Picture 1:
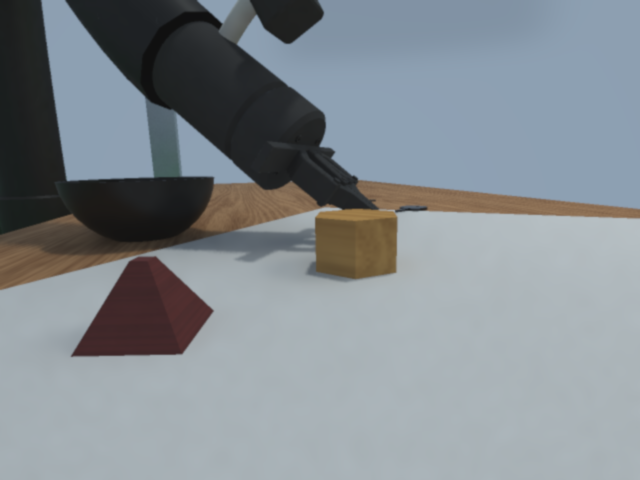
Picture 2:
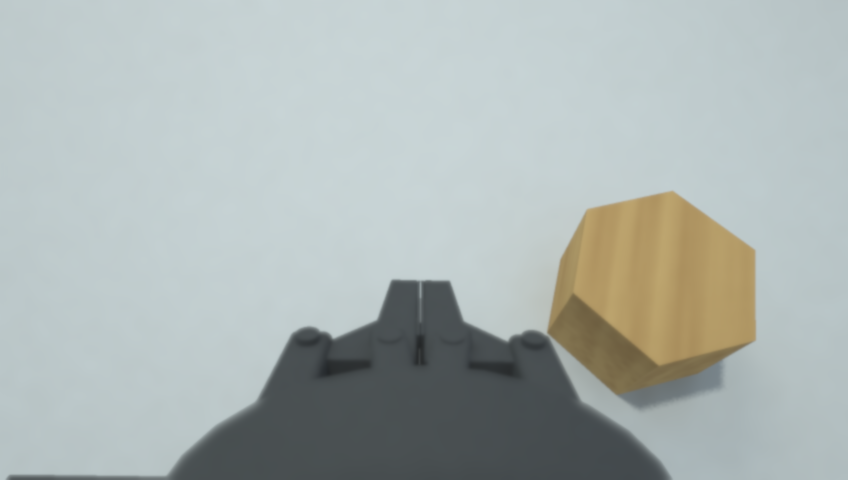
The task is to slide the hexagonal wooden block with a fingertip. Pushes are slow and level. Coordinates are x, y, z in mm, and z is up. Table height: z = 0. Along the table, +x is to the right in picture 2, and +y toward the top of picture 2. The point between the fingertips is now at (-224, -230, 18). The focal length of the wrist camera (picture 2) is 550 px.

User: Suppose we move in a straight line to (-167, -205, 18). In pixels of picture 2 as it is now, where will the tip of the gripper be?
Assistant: (636, 218)

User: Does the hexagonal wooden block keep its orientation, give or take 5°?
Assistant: No
